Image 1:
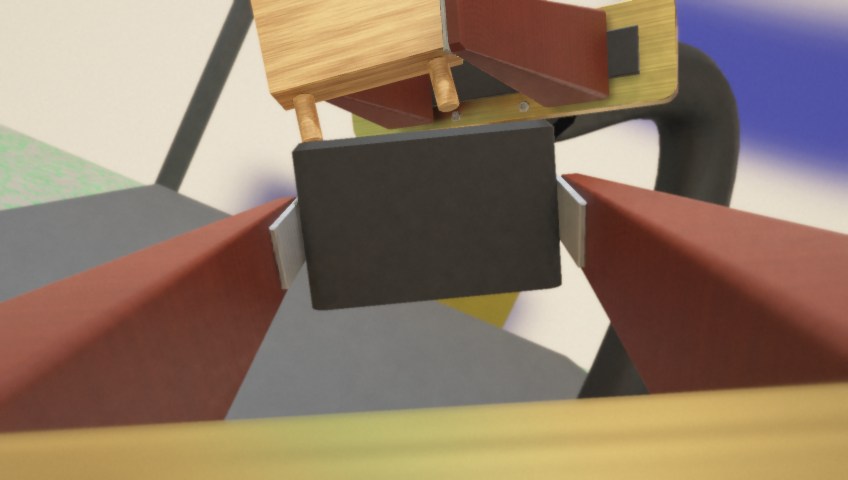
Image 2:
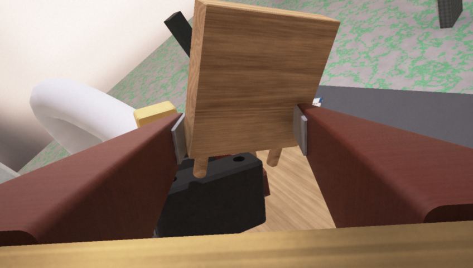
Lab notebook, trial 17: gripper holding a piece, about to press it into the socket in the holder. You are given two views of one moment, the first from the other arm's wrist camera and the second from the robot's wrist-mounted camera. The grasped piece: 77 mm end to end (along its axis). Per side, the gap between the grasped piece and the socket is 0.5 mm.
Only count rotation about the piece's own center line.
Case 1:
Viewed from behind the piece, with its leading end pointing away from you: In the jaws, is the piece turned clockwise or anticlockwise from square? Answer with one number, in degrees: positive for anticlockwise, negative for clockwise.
+24
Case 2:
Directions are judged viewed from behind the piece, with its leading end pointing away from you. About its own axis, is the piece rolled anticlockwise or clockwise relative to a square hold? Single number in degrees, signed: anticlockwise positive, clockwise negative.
+24
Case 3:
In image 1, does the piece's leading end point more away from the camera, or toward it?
Toward
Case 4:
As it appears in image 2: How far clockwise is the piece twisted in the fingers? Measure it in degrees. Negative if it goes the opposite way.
-24
